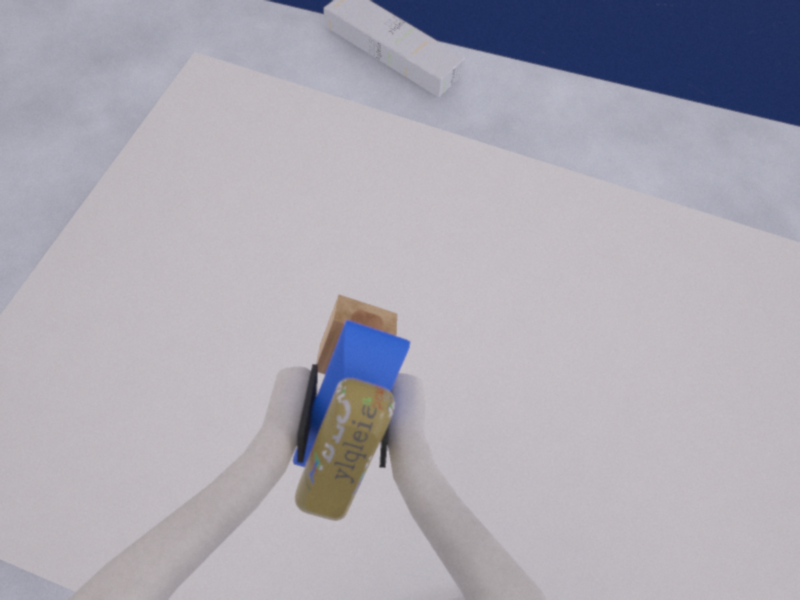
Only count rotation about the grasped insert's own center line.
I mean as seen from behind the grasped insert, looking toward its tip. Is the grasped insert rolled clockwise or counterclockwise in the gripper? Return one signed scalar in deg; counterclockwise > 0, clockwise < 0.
-16

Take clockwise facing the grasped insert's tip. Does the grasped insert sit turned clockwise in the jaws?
No

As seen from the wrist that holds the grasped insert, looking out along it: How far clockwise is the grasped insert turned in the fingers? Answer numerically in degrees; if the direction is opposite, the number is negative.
16
